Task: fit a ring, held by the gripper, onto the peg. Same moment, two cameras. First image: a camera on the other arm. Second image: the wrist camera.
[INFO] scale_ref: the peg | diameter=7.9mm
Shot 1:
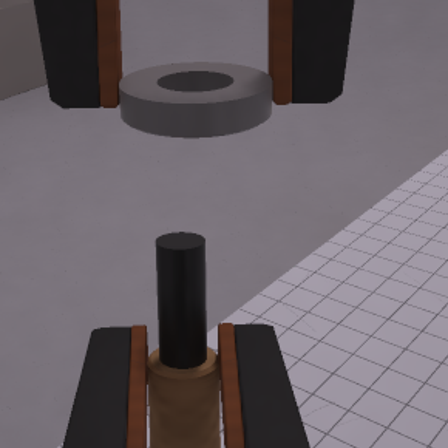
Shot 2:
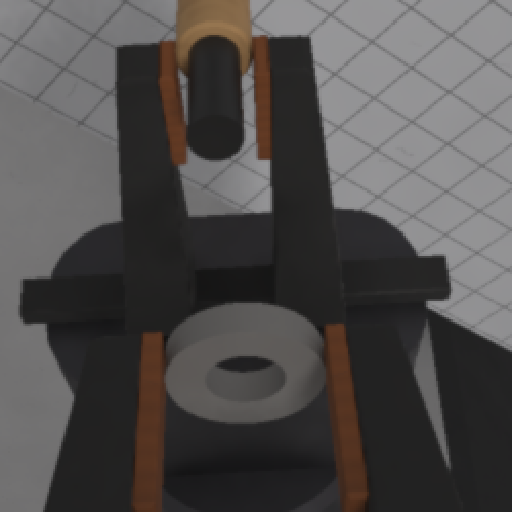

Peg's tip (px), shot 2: (215, 138)
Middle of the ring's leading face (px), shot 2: (244, 349)
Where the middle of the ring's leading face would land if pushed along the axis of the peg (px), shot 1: (199, 279)

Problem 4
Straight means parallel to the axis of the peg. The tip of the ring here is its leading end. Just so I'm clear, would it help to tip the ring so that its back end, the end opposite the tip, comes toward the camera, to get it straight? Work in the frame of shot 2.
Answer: Yes

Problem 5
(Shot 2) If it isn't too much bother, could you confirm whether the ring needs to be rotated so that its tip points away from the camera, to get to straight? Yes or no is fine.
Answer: Yes

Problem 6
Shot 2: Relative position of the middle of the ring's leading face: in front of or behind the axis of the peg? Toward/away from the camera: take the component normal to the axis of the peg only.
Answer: Behind

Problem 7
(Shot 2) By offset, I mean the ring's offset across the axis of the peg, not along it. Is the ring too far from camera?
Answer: Yes
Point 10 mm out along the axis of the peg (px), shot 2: (216, 185)
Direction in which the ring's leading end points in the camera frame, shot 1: [0.03, 0.94, 0.35]
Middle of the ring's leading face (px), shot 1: (196, 113)
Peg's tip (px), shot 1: (180, 240)
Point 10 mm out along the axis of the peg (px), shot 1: (179, 179)
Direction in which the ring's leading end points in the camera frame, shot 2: [-0.04, -0.67, 0.74]
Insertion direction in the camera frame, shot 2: [-0.04, -0.58, 0.82]
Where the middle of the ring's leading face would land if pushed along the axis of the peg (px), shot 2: (239, 224)

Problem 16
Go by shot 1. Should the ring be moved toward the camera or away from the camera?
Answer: away from the camera

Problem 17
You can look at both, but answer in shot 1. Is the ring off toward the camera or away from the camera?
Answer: toward the camera

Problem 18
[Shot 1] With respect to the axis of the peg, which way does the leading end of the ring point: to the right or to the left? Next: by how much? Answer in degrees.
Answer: Right, 0.3°
